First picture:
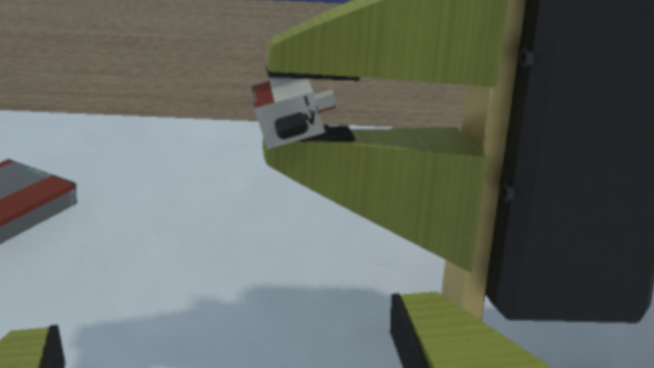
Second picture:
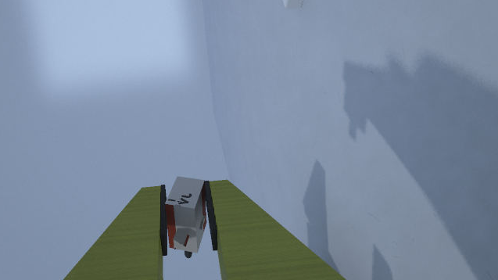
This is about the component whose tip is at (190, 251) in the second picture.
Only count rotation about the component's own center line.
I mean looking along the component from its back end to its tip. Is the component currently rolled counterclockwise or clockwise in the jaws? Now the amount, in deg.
Clockwise, 19°
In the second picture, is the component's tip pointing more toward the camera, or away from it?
Away
